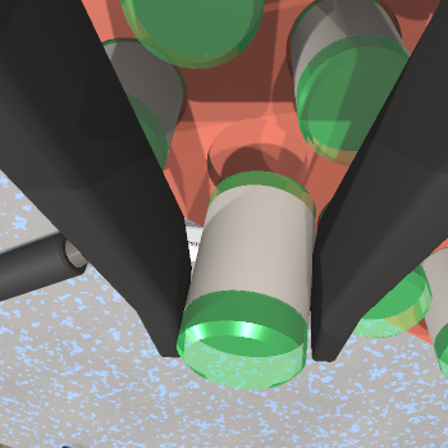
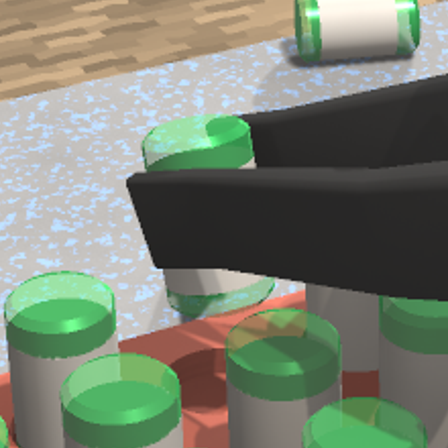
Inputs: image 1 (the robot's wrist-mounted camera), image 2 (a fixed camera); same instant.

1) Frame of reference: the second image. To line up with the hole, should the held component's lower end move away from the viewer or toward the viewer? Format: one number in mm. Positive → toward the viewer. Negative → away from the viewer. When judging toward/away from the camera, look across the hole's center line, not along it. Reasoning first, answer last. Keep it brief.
The second image: leading end at (222, 300), hole at (218, 380)
The first image: leading end at (263, 204), hole at (257, 164)
Let g be the gap along the axis, d the offset away from the second image's camera, and s the offset to the right in the second image
s ≈ 2.2 mm
In the second image it looks 19.5 mm out along the axis: 0.83 g + 0.56 d = 19.5
In the first image it looks 1.8 mm across the axis (right is positive): -0.82 d - 0.58 s = 1.8
Solving: g = 26.0 mm, d = -3.8 mm
So: -3.8

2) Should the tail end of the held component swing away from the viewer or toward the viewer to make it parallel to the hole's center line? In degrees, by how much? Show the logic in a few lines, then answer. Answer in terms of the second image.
Leading end at (222, 300)
30 mm back along its center line: (203, 185)
If it were straight, that would be at (217, 194)
The difference has a component of 12.2 px away from the viewer
At about 1.99 px/mm, that's 12.2 / 1.99 = 6.1 mm
Its tail end leans asin(6.1 / 30) = 12° that way, so its leading end points toward the viewer
So: 12 deg toward

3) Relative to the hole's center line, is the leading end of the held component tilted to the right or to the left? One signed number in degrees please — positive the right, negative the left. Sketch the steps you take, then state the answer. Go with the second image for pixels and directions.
Leading end at (222, 300)
30 mm back along its center line: (203, 185)
If it were straight, that would be at (217, 194)
The difference has a component of 14.0 px to the left
At about 4.11 px/mm, that's 14.0 / 4.11 = 3.4 mm
Its tail end leans asin(3.4 / 30) = 7° that way, so its leading end points to the right
So: 7
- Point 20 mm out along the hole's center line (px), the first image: (256, 203)
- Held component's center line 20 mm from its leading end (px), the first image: (254, 267)
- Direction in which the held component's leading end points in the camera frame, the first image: [0.12, -0.77, 0.63]
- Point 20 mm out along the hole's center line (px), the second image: (214, 313)
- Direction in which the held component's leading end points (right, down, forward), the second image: [0.16, 0.97, 0.20]
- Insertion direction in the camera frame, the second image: [0.04, 0.92, 0.39]
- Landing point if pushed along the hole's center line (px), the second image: (226, 388)
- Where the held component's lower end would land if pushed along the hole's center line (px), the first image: (263, 153)

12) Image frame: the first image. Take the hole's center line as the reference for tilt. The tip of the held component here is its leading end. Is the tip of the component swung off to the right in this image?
Yes.

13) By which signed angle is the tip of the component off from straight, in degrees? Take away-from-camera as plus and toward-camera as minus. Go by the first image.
-12°

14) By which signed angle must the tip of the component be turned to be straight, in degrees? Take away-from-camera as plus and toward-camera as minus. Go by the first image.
+12°
